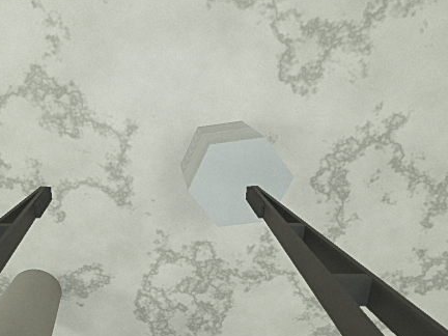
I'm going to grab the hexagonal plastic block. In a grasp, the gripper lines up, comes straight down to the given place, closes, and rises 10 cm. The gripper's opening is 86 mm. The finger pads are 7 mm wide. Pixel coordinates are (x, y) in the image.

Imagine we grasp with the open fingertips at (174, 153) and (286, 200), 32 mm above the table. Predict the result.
It's held firmly, and lifts cleanly.
